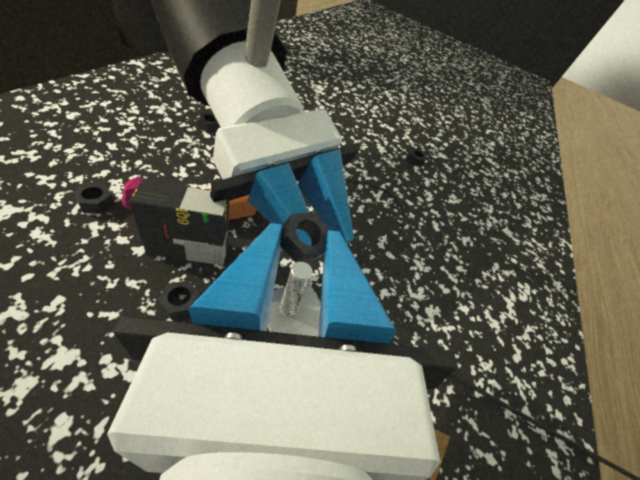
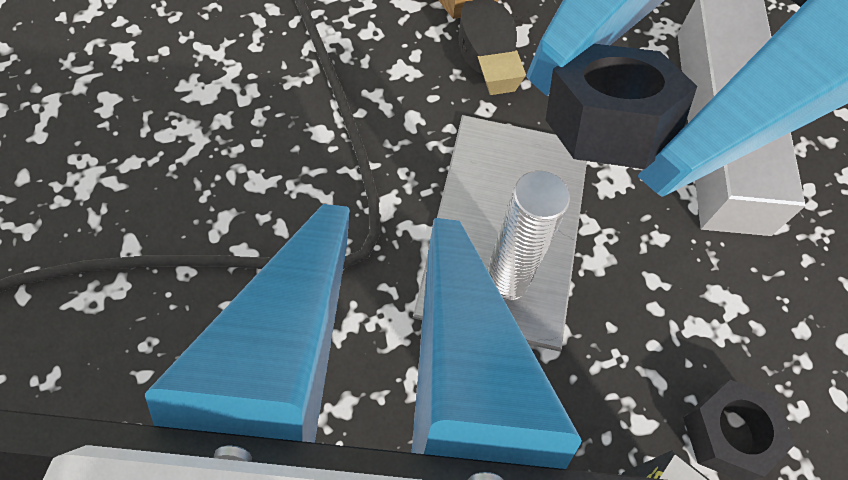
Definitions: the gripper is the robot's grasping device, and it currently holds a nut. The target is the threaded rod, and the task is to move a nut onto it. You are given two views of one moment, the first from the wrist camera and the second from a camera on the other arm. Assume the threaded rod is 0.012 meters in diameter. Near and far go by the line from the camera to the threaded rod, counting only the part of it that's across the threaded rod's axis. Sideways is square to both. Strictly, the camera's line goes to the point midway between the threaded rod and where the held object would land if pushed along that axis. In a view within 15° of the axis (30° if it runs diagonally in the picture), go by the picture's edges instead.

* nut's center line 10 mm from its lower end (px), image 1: (309, 232)
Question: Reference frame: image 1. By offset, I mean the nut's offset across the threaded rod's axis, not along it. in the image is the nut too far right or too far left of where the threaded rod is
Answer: too far left
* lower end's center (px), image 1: (299, 241)
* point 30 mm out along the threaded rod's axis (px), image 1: (315, 235)
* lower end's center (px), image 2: (611, 130)
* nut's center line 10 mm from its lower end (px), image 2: (623, 78)
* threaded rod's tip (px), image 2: (542, 193)
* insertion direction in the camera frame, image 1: [-0.24, 0.62, 0.75]
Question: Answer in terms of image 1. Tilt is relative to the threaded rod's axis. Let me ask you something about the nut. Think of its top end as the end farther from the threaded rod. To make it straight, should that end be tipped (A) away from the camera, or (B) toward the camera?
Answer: A
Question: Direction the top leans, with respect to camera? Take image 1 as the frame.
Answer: Toward the camera.
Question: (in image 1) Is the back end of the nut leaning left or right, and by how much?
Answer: Right, 17°
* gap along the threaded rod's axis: 26.0 mm
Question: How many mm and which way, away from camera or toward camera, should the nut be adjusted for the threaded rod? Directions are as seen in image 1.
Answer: 3.1 mm away from the camera.
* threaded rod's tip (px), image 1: (302, 270)
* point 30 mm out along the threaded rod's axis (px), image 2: (580, 100)
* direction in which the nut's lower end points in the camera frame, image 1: [-0.47, 0.38, 0.80]
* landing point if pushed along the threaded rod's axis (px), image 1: (290, 271)
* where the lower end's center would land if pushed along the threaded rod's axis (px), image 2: (573, 206)
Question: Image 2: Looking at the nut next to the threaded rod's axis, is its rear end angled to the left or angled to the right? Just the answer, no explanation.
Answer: left
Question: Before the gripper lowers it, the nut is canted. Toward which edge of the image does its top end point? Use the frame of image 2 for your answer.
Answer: Left
